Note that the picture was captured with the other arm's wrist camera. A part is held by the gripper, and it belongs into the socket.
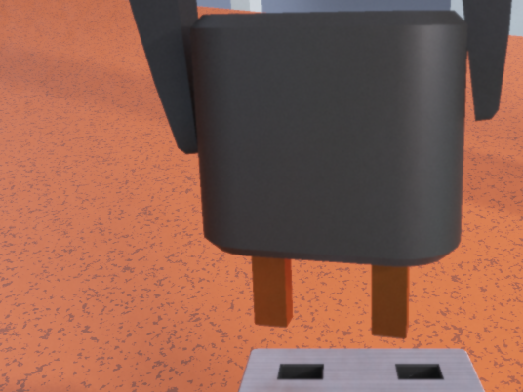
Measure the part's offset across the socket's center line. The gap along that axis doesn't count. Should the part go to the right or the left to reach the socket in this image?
The right
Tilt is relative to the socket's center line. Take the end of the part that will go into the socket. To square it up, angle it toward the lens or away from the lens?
Toward the lens
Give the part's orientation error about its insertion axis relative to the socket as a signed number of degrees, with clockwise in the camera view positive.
12.0°
